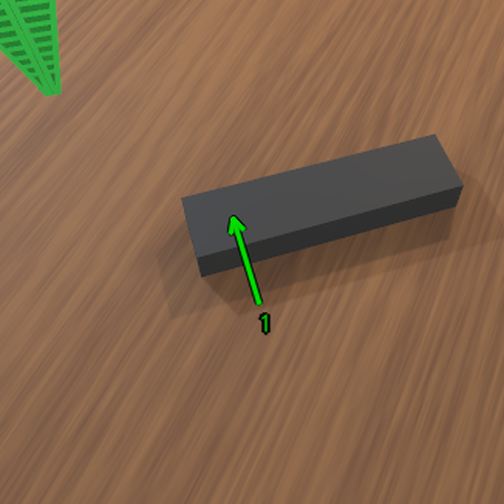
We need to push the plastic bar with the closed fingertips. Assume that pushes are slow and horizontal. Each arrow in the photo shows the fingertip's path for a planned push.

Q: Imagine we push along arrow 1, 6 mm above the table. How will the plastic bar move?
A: It slides, and turns clockwise by about 25° (seen from above).

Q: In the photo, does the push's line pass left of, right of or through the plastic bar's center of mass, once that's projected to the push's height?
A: Left of it

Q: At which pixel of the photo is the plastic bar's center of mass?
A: (323, 202)

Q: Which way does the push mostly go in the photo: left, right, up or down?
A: up

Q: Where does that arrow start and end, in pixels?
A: From (259, 302) to (233, 218)
